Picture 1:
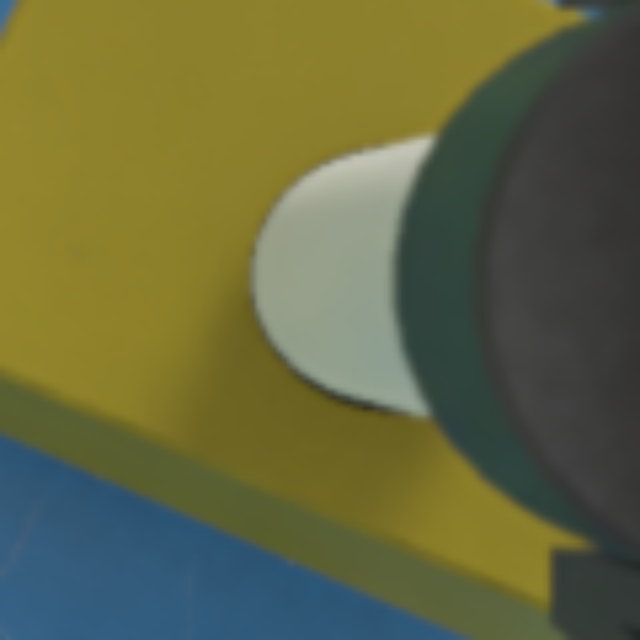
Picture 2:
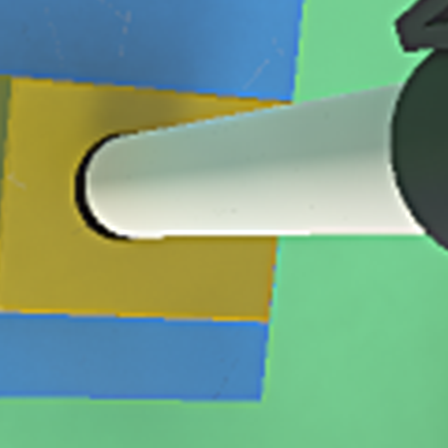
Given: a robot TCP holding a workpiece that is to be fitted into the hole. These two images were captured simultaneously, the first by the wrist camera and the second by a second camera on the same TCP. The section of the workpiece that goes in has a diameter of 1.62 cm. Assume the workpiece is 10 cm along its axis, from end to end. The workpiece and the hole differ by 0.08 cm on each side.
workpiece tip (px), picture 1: [383, 275]
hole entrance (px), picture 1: [392, 279]
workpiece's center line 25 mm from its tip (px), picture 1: [450, 276]
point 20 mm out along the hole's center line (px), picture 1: [446, 228]
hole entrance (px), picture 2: [124, 186]
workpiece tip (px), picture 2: [132, 185]
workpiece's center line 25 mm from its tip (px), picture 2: [209, 178]
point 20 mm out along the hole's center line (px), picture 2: [188, 200]
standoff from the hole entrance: 1 mm
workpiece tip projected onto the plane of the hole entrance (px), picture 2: [128, 185]
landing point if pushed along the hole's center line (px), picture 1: [380, 279]
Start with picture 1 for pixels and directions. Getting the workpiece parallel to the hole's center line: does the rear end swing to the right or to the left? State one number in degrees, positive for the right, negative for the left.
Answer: +1
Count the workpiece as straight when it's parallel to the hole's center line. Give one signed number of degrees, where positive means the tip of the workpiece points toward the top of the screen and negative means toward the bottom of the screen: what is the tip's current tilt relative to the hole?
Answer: 9
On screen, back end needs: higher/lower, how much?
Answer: Higher, 9°
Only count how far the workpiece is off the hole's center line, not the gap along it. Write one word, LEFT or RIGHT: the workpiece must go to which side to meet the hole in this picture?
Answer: RIGHT
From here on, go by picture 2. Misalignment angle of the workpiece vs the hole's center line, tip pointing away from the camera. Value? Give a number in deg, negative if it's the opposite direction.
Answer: +4
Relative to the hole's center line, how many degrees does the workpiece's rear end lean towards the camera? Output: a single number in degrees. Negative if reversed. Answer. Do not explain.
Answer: +4
